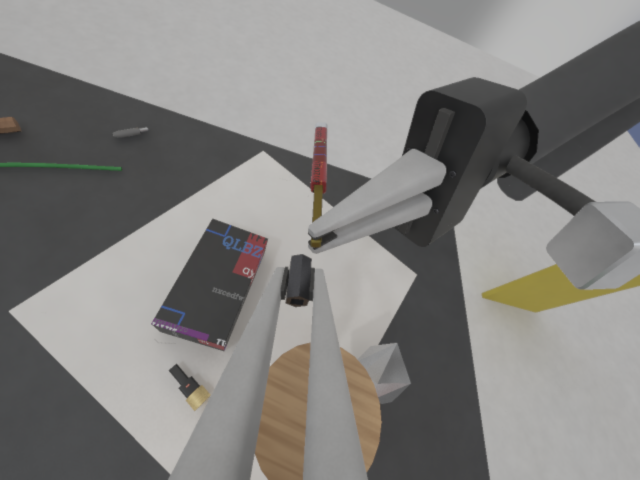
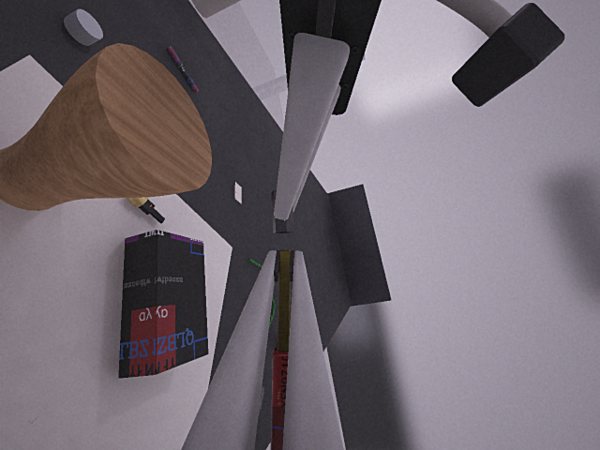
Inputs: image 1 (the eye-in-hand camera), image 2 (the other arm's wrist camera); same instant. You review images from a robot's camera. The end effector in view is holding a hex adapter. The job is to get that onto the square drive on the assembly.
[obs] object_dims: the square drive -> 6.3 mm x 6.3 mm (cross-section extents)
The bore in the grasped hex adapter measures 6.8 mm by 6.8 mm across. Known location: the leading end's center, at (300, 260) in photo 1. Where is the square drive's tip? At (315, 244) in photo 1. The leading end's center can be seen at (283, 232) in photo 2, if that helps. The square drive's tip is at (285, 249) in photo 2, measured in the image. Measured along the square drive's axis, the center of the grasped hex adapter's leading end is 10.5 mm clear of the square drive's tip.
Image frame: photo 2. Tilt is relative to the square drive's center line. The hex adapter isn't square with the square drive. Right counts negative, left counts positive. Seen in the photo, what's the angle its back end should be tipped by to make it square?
-4°

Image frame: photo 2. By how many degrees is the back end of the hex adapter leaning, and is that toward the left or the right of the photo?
4°, toward the left.

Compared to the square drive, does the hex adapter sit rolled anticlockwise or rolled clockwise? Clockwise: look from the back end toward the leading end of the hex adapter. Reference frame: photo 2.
clockwise

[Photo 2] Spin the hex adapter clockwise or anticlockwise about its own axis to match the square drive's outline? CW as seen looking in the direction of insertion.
anticlockwise

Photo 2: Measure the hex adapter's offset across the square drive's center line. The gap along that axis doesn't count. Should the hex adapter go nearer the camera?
Yes

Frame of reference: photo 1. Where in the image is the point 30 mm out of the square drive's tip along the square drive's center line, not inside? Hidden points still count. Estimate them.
(313, 287)

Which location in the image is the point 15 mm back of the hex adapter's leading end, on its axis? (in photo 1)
(298, 282)

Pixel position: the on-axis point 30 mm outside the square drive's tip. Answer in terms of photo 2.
(286, 199)

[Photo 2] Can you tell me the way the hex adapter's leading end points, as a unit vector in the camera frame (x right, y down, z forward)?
[0.06, 0.99, -0.08]

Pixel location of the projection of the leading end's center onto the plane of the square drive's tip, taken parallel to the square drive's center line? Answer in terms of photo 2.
(283, 249)

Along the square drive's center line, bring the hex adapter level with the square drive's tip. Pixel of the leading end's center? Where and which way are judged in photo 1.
(302, 246)

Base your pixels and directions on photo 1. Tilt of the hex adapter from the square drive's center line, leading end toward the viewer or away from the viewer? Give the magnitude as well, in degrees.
4° toward

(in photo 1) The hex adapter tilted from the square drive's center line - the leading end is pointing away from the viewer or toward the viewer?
toward
